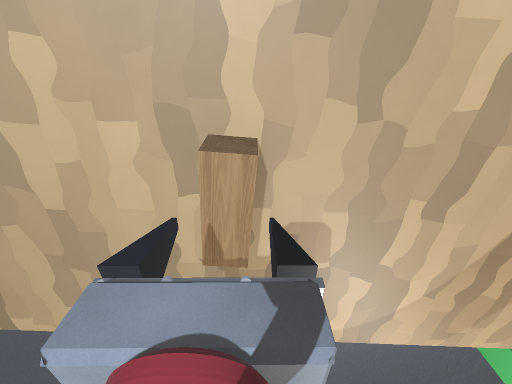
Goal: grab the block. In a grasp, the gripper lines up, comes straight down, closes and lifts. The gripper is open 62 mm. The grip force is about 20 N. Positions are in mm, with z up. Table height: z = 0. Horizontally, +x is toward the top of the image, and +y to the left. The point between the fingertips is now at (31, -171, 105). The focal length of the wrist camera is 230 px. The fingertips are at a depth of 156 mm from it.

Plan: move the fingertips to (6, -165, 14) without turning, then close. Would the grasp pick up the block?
Yes.

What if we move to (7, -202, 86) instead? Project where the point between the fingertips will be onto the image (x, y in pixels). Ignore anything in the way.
(266, 232)

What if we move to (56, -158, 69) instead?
(210, 168)
